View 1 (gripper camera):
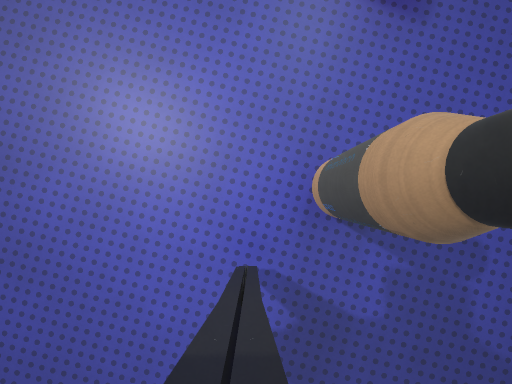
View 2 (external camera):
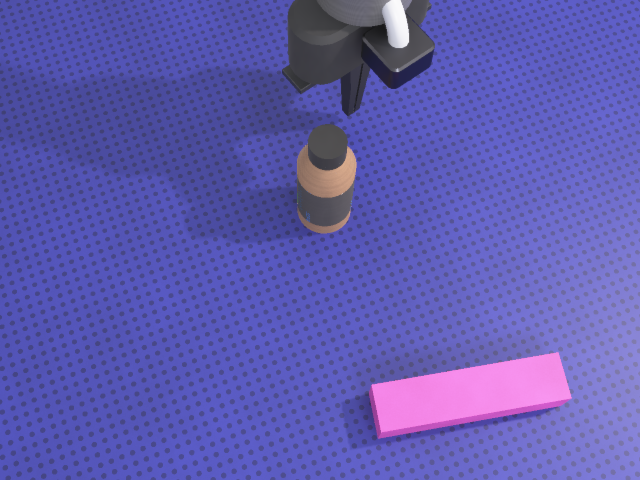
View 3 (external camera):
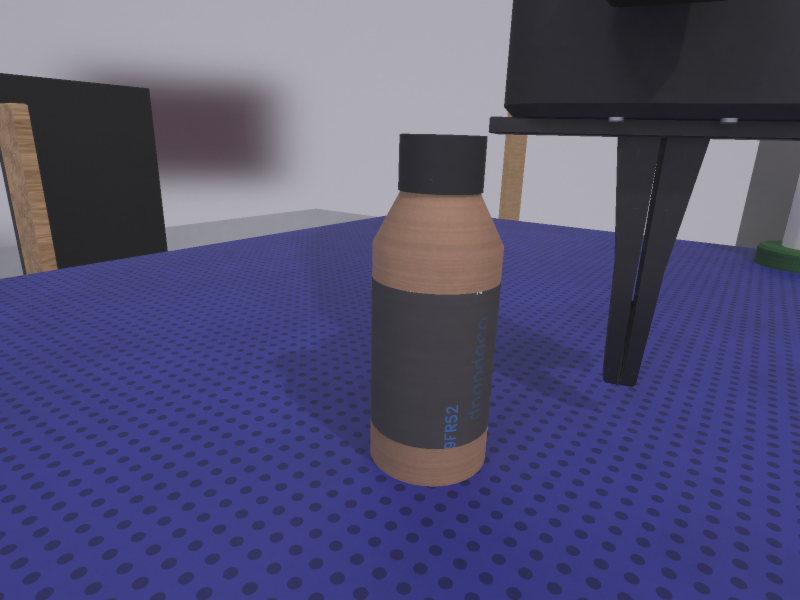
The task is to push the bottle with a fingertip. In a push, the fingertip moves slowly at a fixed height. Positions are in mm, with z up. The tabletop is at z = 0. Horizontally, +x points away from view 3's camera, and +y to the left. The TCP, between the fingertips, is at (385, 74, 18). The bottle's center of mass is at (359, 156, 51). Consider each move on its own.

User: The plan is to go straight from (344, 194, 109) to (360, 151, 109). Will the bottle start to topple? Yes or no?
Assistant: Yes

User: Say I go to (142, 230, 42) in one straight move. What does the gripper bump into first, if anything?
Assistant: Nothing
